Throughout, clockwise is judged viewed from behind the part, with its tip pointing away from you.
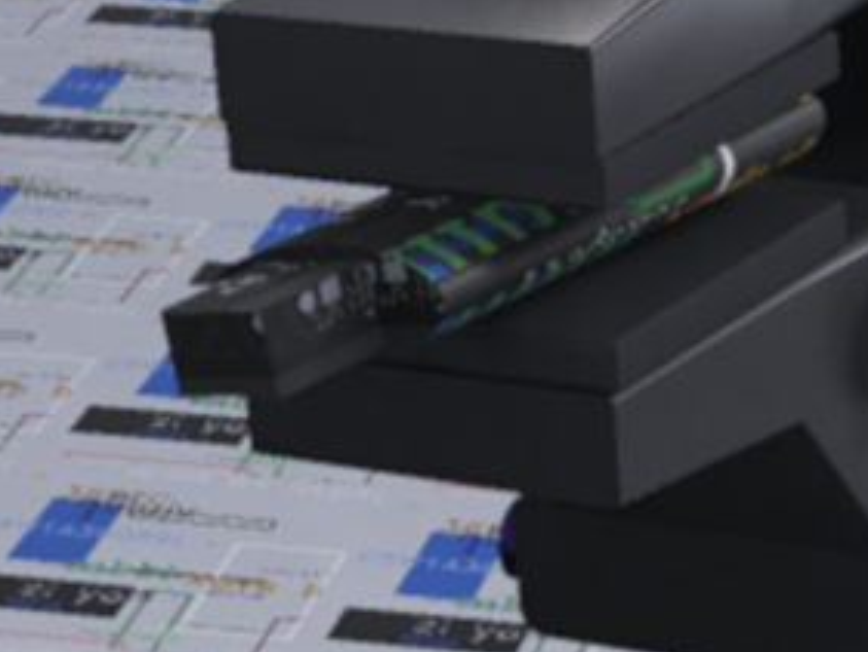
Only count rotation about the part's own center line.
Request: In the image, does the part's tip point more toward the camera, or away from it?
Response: toward

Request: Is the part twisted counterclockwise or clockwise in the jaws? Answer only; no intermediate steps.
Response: clockwise

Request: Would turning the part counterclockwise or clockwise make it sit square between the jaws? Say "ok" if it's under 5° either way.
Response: counterclockwise
